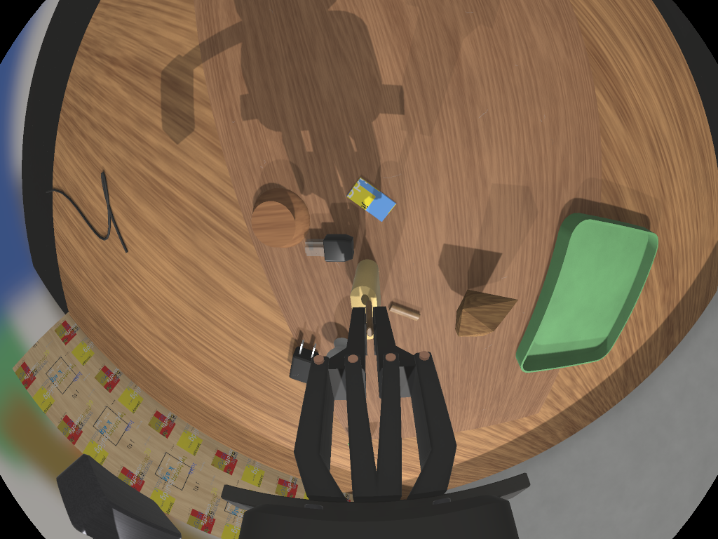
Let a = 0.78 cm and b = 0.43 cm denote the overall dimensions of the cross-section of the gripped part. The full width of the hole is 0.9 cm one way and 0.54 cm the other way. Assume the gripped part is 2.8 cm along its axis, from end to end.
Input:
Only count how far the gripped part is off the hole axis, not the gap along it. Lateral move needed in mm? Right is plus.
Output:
-2.9 mm
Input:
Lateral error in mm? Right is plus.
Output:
2.9 mm
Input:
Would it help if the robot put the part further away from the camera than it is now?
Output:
No
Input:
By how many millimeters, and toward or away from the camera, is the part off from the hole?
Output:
2.2 mm away from the camera.
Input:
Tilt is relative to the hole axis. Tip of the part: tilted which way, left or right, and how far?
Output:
5° to the left
